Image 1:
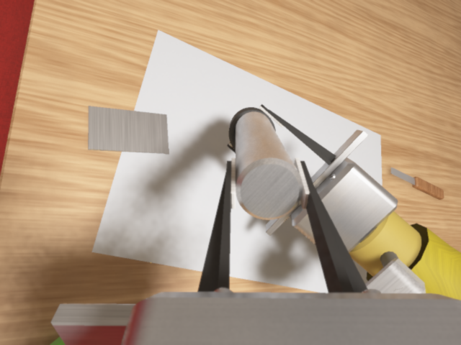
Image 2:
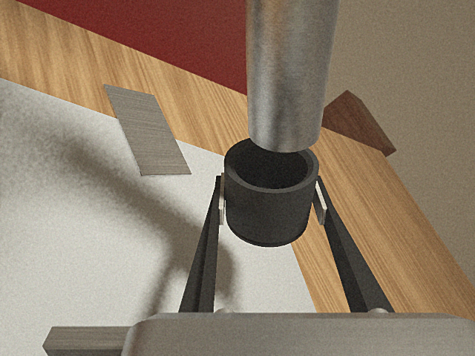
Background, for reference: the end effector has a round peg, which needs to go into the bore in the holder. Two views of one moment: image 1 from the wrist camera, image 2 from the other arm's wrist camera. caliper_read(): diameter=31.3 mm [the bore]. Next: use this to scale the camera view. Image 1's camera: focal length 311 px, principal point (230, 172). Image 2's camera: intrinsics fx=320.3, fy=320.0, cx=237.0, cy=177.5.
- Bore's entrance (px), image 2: (271, 161)
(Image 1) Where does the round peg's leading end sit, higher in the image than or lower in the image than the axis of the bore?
Higher
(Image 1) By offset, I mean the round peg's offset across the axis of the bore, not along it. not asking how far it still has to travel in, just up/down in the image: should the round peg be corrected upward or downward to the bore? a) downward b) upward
a
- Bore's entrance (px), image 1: (252, 134)
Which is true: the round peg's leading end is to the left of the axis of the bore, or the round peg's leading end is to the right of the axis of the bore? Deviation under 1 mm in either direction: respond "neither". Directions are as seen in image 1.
neither
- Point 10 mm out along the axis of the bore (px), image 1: (252, 136)
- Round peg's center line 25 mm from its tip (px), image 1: (255, 136)
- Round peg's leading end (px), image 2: (283, 134)
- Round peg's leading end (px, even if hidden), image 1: (253, 129)
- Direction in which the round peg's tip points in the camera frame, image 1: [0.02, -0.34, 0.94]
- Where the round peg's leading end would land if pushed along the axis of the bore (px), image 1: (252, 127)
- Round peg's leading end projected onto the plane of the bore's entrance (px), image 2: (281, 156)
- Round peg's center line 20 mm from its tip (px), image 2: (286, 89)
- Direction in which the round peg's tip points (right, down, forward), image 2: [0.04, 0.74, 0.67]
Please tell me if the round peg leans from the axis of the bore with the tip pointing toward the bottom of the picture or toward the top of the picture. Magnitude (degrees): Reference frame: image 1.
3.4° up
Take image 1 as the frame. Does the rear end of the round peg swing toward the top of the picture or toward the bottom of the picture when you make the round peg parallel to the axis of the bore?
Up
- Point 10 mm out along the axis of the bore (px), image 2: (272, 141)
